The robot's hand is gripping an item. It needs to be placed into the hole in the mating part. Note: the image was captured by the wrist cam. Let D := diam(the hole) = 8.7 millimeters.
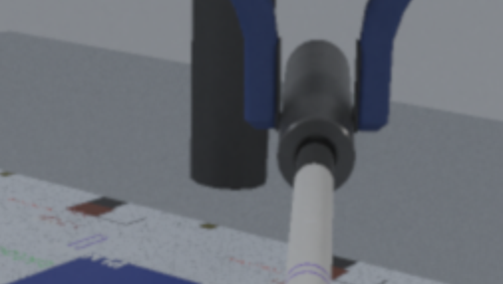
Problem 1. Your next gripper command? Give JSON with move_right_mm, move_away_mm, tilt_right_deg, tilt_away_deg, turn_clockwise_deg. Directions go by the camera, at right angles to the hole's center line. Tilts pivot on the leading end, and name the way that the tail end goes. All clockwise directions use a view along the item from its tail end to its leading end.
{"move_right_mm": 0.1, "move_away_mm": 0.0, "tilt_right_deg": 1, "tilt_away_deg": 0, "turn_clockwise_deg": 0}
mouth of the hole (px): (316, 158)
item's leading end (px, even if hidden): (315, 160)
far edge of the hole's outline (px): (315, 178)
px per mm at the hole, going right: 4.8
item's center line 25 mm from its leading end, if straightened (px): (314, 208)
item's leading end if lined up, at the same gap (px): (316, 159)
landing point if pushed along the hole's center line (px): (315, 158)
